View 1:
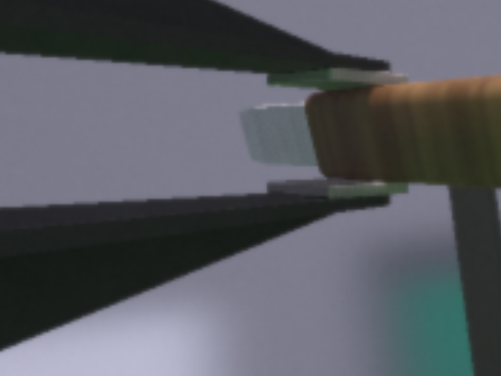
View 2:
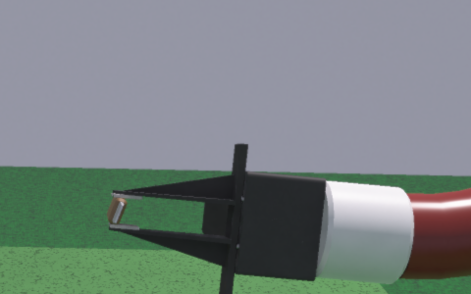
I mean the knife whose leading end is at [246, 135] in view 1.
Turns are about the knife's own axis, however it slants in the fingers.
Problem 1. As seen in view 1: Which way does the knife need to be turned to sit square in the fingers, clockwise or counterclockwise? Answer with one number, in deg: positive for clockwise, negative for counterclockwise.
+16
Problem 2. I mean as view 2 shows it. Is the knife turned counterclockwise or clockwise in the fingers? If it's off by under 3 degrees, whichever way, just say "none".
Clockwise
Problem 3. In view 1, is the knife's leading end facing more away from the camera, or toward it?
Away
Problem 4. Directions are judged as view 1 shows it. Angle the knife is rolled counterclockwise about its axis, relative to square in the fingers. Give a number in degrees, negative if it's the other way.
+16
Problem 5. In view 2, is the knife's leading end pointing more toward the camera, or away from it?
Toward
